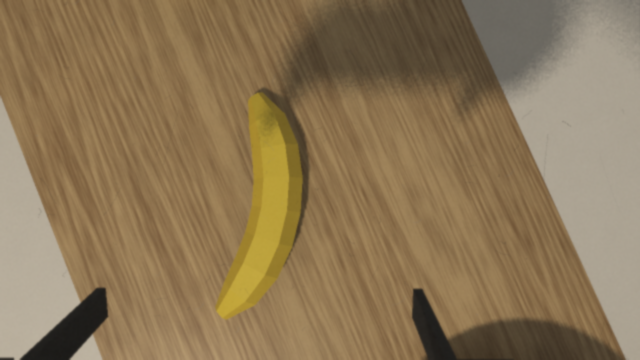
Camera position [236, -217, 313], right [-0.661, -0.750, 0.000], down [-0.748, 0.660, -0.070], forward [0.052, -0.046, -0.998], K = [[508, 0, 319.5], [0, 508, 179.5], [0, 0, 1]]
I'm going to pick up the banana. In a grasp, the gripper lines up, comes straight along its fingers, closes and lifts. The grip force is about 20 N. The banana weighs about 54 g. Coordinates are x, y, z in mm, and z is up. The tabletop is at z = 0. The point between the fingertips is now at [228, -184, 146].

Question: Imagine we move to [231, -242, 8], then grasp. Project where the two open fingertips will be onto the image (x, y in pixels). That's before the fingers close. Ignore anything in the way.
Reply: [274, 193] and [437, 194]

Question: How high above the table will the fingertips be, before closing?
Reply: 8 mm

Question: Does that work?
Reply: No.

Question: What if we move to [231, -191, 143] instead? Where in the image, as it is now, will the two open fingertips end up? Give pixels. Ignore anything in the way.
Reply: [122, 279] and [419, 280]

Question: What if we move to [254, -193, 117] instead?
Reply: [115, 220] and [370, 221]

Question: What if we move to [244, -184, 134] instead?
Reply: [92, 259] and [373, 260]

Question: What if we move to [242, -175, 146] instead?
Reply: [58, 285] and [361, 286]

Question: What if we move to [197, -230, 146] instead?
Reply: [279, 278] and [582, 279]

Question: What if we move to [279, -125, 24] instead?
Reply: [59, 266] and [234, 266]

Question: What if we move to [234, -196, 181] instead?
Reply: [73, 275] and [455, 276]
